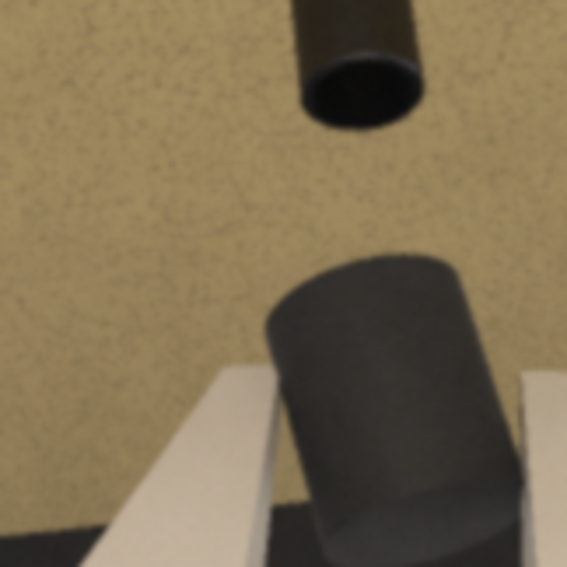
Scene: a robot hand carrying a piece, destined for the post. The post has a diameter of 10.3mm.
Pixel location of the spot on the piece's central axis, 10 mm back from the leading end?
(396, 420)
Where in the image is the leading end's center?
(361, 304)
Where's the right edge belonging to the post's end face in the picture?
(425, 87)
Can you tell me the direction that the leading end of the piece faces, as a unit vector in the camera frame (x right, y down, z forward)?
[-0.25, -0.81, 0.53]
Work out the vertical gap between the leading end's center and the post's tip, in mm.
18
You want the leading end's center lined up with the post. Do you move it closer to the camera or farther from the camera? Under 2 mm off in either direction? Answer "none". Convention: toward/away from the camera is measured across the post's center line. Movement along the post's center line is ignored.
closer
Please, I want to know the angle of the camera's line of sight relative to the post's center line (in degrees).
52
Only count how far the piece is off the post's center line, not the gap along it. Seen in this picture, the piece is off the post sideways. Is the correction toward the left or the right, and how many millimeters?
Toward the right, 2 mm
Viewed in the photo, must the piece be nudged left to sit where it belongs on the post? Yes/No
No
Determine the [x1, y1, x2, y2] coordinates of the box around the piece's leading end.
[263, 250, 459, 353]
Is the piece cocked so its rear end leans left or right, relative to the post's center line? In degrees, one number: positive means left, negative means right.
-9
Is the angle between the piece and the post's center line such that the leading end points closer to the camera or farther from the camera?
closer
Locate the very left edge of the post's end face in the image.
(300, 103)
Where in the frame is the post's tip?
(362, 95)
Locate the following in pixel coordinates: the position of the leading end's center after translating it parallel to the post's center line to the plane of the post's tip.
(339, 117)
